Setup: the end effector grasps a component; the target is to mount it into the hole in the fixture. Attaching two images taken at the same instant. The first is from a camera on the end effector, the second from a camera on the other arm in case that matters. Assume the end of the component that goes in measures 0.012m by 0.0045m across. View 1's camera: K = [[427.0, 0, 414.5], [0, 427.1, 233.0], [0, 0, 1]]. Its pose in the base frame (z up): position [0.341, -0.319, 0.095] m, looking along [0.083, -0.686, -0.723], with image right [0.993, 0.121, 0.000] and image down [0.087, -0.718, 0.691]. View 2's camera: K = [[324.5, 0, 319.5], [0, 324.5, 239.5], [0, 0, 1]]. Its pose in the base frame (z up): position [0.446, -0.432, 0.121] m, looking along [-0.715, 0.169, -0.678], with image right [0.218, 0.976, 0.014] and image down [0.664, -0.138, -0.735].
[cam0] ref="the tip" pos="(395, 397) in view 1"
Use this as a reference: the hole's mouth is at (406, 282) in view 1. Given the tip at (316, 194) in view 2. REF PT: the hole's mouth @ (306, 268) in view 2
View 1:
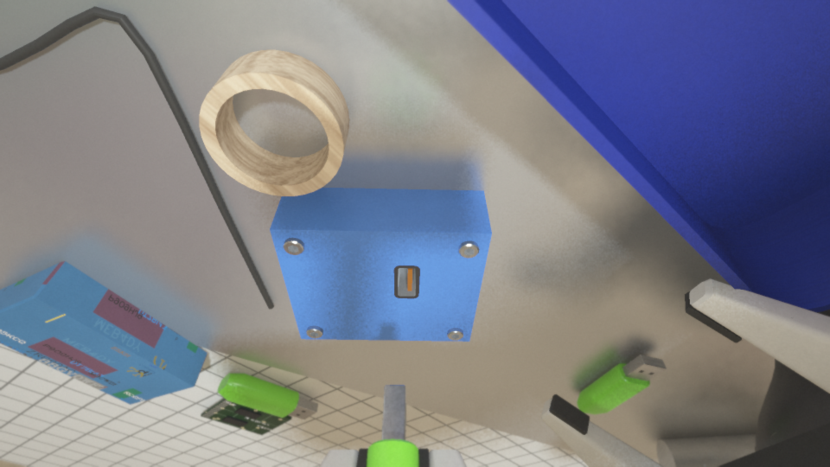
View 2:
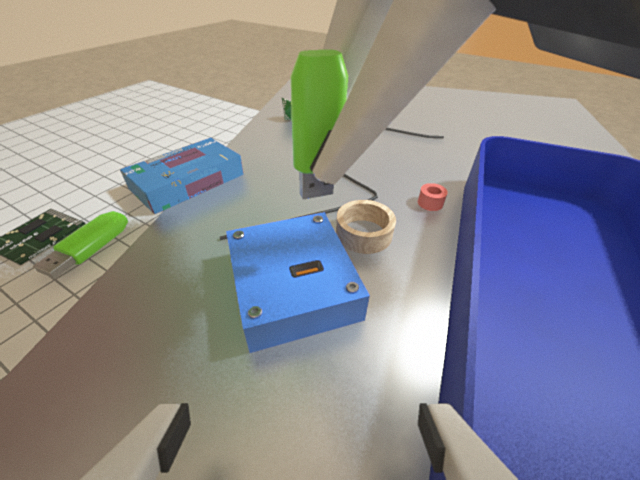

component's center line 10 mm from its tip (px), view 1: (394, 444)
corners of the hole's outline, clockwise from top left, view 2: (290, 267), (318, 261), (322, 269), (294, 276)
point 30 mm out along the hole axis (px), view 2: (305, 215)
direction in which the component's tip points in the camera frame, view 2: [-0.03, 0.74, 0.67]
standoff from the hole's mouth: 37.3 mm
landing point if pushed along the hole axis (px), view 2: (315, 263)
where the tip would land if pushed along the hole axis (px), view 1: (400, 271)

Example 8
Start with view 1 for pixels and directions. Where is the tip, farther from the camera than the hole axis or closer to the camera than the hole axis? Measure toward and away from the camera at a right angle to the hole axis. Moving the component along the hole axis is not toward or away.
closer

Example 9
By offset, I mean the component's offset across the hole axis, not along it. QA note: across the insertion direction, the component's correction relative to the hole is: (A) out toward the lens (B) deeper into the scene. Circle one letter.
B

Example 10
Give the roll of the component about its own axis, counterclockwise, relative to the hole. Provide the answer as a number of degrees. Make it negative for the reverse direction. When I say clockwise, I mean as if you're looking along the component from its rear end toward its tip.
1.4
